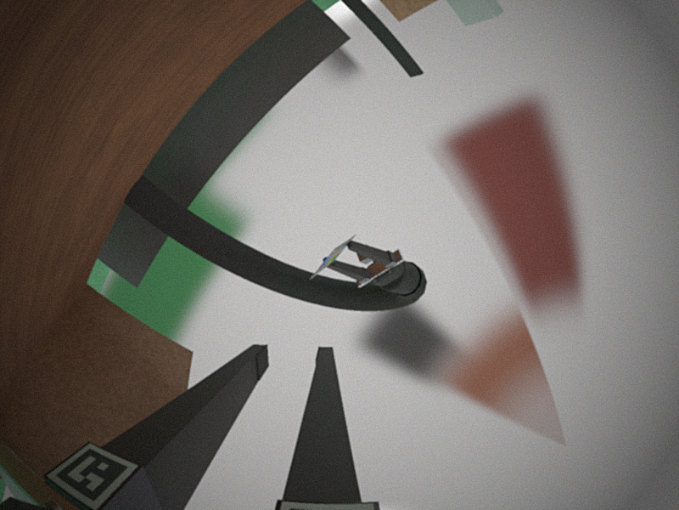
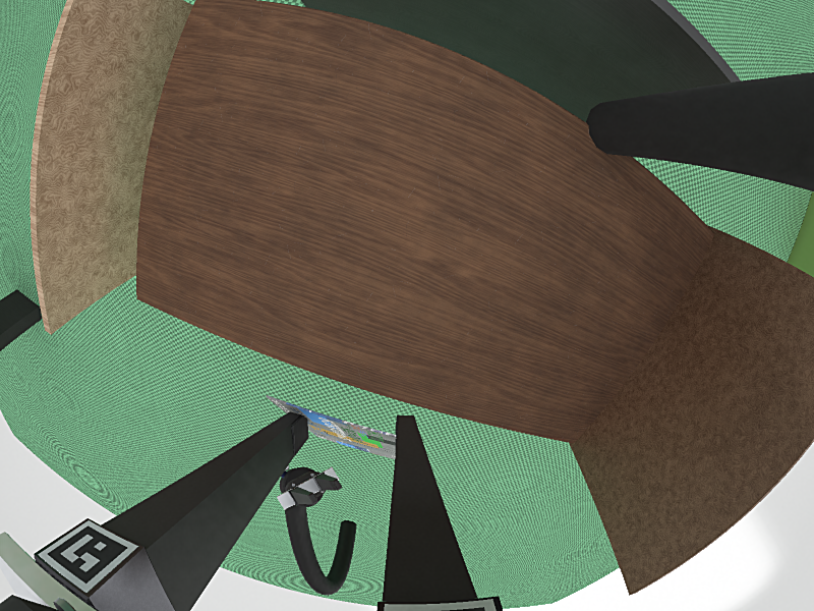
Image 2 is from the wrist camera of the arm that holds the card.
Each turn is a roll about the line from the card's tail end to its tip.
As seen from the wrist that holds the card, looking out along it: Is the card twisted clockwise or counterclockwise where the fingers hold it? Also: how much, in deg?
clockwise, 14 deg
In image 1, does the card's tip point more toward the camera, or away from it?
toward
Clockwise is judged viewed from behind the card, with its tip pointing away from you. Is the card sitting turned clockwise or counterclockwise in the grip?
clockwise
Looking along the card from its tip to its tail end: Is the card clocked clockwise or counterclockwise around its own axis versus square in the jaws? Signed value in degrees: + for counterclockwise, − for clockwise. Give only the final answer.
+14
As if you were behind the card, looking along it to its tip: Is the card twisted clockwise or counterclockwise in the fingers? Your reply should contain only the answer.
clockwise
